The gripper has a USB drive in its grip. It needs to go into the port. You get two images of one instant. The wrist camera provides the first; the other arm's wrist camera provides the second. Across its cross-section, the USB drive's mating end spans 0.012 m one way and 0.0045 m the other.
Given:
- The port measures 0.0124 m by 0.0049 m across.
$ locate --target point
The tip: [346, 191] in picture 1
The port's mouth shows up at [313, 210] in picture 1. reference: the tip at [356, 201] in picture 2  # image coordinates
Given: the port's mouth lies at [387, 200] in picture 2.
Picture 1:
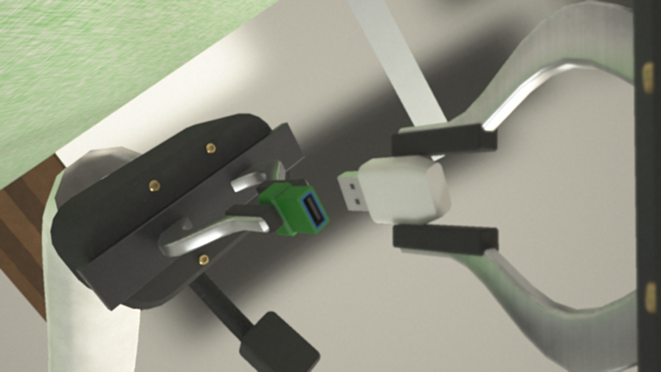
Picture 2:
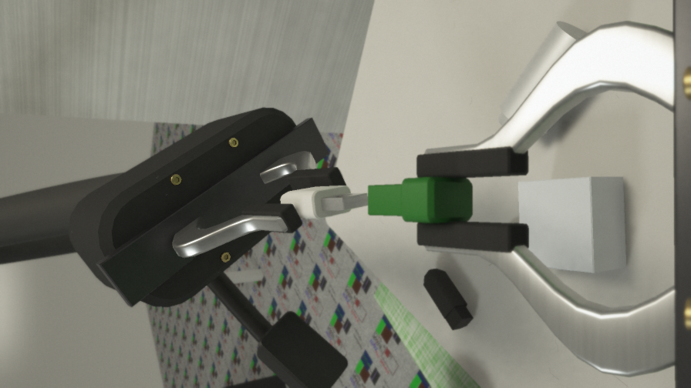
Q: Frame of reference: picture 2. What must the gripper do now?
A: Twist the USB drive 9° anticlockwise, as seen from its rear end. Move the USB drive 8.5 mm nearer to the camera. Then guide it straight in.

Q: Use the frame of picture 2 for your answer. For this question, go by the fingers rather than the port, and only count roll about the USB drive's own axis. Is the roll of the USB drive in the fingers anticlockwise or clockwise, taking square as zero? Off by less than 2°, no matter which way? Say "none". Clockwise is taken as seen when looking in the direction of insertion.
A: Anticlockwise
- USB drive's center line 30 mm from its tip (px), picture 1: [422, 190]
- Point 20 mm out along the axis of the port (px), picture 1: [352, 211]
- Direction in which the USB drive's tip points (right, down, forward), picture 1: [-0.68, 0.01, 0.74]
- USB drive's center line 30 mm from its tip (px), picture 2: [303, 201]
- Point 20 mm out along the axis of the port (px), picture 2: [342, 200]
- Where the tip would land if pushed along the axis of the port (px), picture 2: [406, 201]
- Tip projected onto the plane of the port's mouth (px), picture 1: [302, 191]

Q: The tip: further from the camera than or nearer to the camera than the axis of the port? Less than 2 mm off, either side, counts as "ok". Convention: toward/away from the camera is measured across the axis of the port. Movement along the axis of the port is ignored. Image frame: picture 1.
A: Nearer
